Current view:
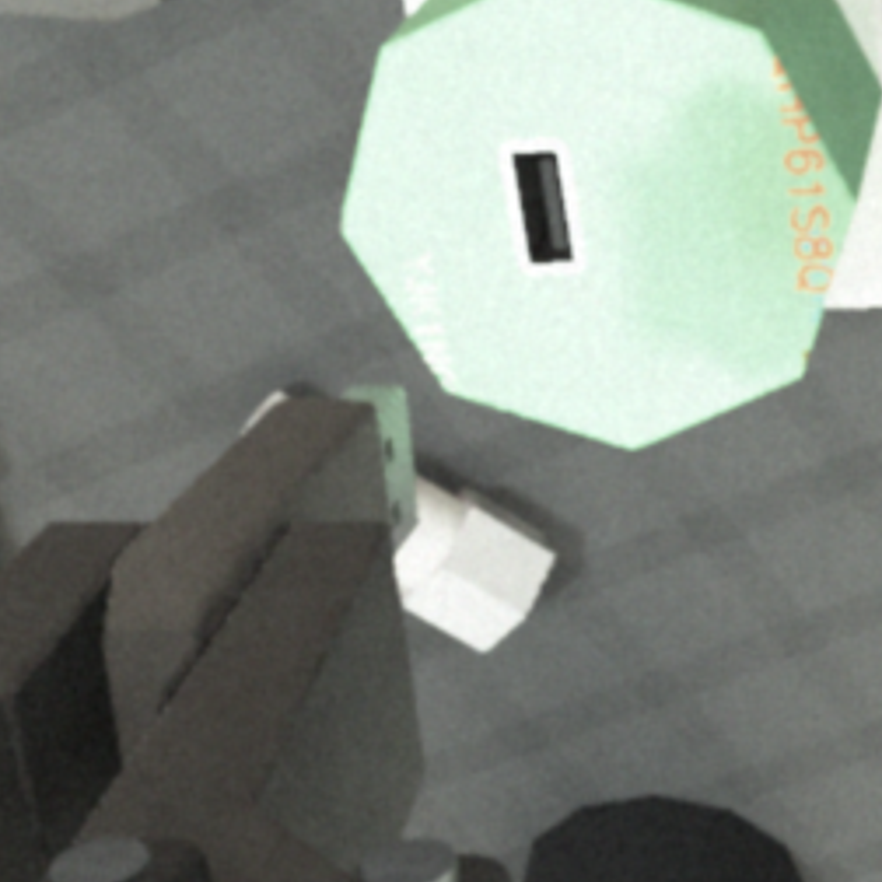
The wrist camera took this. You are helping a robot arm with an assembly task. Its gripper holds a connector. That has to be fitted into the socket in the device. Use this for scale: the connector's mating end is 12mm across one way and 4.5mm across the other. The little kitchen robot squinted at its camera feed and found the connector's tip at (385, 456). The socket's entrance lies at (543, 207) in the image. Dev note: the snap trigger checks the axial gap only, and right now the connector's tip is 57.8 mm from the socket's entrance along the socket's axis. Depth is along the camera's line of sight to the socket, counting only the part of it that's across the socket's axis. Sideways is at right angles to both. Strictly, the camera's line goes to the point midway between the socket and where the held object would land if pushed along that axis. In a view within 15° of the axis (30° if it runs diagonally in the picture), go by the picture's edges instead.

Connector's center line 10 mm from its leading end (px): (347, 502)
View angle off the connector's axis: 27 deg
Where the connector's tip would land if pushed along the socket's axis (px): (534, 195)

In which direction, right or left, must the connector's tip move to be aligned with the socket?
Right

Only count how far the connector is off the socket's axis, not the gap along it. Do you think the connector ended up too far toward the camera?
Yes

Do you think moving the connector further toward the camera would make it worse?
Yes
